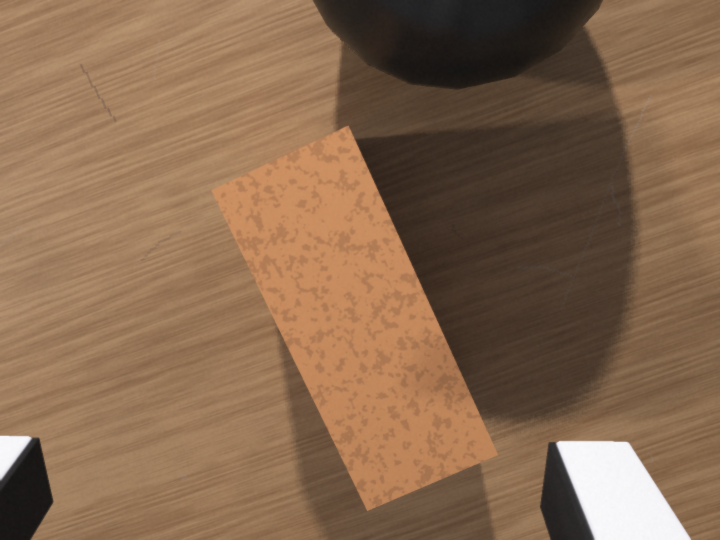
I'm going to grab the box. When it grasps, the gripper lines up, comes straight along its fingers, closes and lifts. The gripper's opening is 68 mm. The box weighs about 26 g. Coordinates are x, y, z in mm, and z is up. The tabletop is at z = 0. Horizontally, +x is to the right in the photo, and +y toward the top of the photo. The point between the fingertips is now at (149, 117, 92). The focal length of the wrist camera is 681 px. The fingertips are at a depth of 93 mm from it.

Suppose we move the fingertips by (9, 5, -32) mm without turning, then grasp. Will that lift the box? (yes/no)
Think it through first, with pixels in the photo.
Open fingertips: (177, 368) and (551, 371)
Their height above the table: 60 mm
Way in: clear.
Between the pads: nothing. They close 9 mm short of it.
Answer: no
